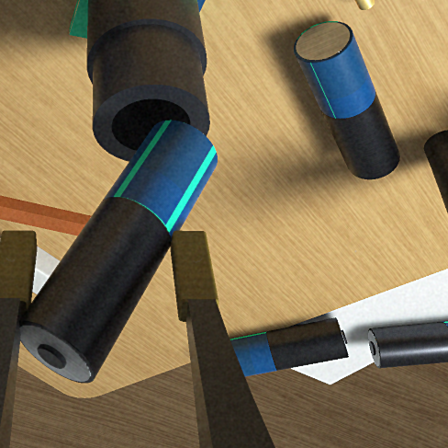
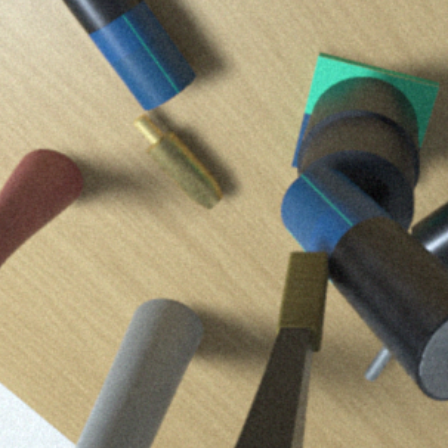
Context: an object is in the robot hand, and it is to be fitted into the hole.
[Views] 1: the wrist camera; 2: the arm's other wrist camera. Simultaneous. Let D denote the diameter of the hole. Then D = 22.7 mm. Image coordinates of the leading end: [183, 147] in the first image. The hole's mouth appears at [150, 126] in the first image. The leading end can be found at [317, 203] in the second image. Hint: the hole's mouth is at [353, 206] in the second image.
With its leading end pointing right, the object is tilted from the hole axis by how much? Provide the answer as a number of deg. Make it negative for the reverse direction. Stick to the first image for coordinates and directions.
+29
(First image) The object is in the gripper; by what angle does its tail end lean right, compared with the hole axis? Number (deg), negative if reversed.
-29
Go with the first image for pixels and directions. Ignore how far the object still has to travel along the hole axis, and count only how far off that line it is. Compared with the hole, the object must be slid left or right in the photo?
Left
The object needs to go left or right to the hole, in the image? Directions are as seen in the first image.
Left
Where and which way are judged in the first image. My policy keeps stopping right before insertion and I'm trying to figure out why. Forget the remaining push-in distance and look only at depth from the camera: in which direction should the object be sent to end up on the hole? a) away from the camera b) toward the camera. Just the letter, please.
b
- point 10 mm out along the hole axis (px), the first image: [152, 153]
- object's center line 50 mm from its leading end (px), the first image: [97, 283]
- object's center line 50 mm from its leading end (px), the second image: [411, 300]
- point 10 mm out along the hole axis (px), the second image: [350, 224]
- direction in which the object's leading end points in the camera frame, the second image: [-0.46, -0.30, 0.83]
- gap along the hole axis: 5 mm
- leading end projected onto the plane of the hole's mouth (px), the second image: [319, 194]
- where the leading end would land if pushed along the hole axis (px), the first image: [182, 134]
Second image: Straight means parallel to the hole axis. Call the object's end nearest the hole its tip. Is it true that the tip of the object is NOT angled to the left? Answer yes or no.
no
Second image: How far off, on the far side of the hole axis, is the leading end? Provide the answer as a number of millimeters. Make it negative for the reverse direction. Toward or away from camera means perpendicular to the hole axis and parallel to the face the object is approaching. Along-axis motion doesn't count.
-2
